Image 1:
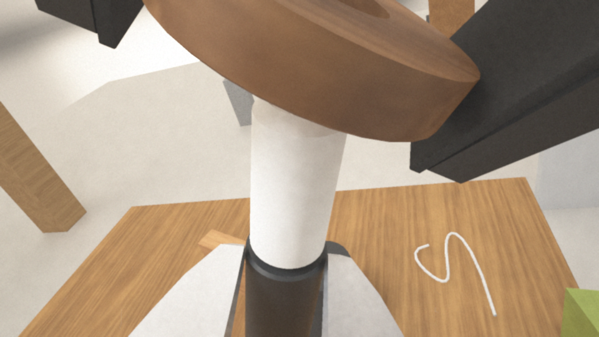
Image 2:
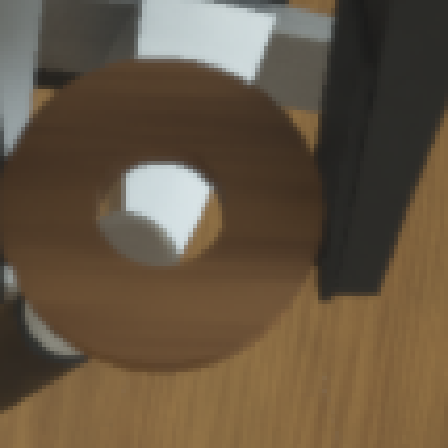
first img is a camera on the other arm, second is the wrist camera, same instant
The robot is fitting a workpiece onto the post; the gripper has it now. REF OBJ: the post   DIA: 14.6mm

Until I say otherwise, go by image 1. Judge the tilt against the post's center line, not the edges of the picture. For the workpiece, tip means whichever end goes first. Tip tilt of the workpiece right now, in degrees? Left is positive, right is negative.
+19°
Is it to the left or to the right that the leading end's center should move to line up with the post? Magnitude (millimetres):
Right, 0.6 mm
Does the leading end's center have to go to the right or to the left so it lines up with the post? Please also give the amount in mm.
Right, 0.6 mm
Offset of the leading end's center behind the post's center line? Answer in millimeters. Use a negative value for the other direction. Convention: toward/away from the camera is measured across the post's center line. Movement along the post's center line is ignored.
-3.0
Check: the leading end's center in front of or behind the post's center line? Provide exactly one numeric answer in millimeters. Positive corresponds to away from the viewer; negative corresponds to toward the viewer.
-3.0
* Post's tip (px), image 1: (302, 98)
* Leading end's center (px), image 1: (304, 42)
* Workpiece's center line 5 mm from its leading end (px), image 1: (323, 2)
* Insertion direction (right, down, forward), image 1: [-0.09, 0.79, 0.60]
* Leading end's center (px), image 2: (160, 221)
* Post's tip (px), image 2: (132, 261)
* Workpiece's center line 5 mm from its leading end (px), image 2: (160, 209)
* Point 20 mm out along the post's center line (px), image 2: (187, 221)
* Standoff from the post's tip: 8.9 mm
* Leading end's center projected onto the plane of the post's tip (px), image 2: (137, 239)
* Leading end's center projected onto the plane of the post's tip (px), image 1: (297, 107)
